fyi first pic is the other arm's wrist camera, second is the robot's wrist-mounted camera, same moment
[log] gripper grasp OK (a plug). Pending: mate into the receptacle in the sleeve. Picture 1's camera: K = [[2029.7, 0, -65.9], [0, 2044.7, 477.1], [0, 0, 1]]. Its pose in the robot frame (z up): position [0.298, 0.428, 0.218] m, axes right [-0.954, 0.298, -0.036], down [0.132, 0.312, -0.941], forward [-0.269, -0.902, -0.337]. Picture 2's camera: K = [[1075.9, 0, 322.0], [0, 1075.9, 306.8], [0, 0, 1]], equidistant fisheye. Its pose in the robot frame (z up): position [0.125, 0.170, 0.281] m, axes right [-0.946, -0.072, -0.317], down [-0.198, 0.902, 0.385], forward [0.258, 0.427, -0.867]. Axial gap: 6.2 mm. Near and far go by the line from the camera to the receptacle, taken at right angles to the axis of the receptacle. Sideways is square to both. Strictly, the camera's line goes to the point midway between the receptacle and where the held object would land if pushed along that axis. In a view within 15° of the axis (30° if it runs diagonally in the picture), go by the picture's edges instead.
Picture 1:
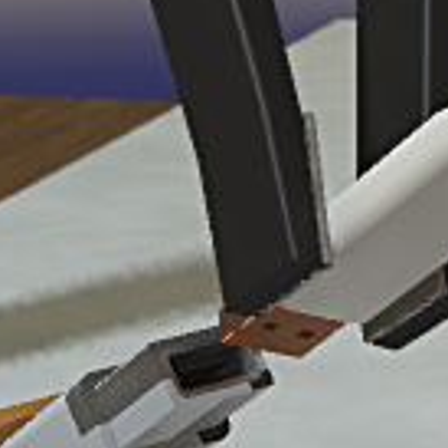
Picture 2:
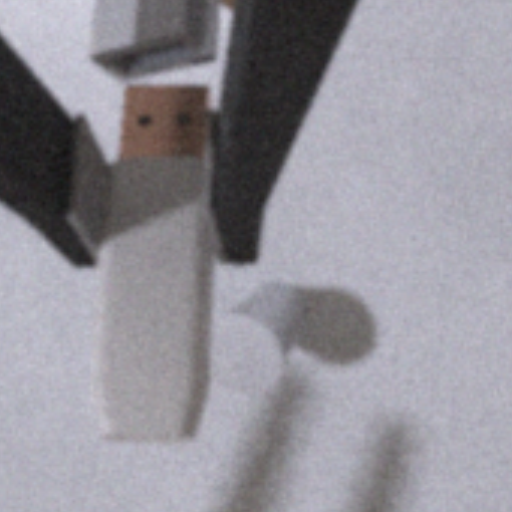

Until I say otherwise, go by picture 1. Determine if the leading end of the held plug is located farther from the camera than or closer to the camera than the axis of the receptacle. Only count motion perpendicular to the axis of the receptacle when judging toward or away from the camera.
Farther

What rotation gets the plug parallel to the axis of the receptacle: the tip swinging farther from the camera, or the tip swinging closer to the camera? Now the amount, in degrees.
1 degree farther

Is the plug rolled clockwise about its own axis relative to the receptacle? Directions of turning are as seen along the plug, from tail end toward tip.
Yes

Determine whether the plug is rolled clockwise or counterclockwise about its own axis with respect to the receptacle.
Clockwise
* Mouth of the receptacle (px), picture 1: (211, 364)
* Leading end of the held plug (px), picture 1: (259, 335)
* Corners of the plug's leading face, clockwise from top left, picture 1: (216, 311), (296, 328), (301, 359), (220, 343)
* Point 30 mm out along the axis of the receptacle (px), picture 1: (357, 252)
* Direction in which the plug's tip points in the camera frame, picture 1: [-0.44, 0.39, 0.81]
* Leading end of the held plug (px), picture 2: (168, 91)
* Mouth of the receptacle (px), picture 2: (152, 58)
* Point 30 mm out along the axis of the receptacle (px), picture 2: (137, 254)
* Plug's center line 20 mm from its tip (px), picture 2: (159, 223)
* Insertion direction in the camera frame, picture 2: [0.01, -0.96, 0.28]
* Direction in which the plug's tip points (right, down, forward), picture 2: [0.01, -0.96, 0.30]
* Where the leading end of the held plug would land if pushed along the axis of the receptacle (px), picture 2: (171, 52)
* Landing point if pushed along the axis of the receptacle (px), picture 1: (230, 357)

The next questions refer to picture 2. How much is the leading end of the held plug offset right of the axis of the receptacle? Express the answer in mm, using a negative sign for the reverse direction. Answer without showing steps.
+2.7

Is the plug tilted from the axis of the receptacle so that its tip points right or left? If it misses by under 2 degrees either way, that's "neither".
neither

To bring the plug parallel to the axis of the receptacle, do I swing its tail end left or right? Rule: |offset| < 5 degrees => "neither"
neither
